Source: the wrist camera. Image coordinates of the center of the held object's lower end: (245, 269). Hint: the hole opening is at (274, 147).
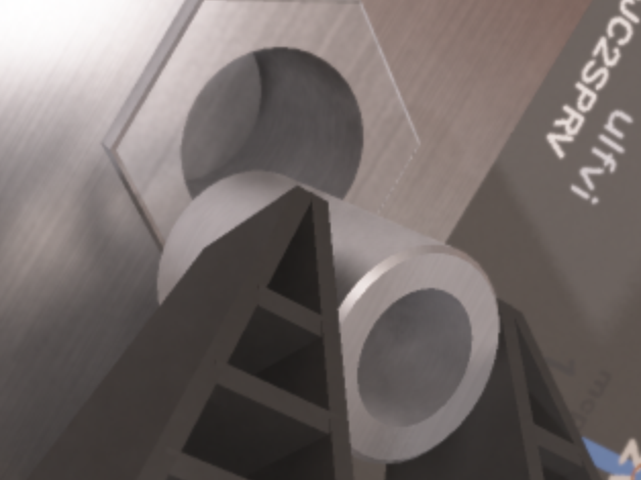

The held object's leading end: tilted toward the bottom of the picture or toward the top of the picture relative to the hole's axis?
Up
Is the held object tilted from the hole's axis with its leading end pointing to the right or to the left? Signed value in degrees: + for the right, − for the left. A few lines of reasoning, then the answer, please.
Leading end at (245, 269)
20 mm back along its center line: (371, 335)
If it were straight, that would be at (335, 335)
The difference has a component of 37.6 px to the right
At about 10.59 px/mm, that's 37.6 / 10.59 = 3.6 mm
Its back end leans asin(3.6 / 20) = 10° that way, so its leading end points to the left
Final answer: -10
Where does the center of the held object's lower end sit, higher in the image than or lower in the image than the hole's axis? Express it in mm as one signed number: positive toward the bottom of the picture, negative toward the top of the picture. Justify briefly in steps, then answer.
Leading end at (245, 269), hole at (274, 147)
Gap along the axis ≈ 8.1 mm
Pushed straight in, it lands at (214, 246)
Its miss has a component of 91.6 px toward the bottom of the picture
Scale that way ≈ 9.63 px/mm
Offset = 91.6 / 9.63 = 9.5 mm
Final answer: 9.5
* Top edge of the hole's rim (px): (272, 47)
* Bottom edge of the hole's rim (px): (276, 242)
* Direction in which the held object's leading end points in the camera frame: [-0.60, -0.32, 0.74]
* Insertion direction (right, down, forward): [-0.45, -0.32, 0.83]
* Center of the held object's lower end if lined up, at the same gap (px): (308, 165)
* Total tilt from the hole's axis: 10°
